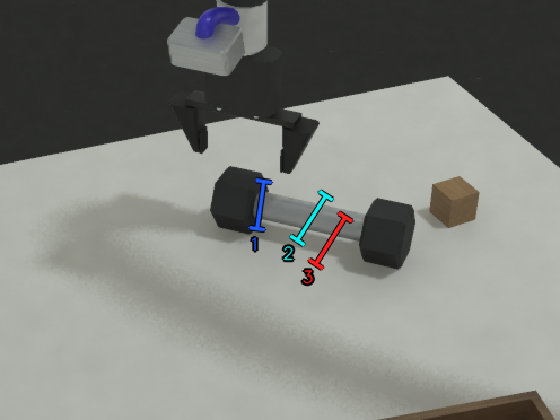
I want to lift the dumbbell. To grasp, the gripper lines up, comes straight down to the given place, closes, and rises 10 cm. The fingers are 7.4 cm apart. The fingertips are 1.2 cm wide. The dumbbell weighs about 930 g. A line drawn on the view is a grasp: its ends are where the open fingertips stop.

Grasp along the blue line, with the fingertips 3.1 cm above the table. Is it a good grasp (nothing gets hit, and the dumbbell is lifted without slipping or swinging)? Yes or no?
No
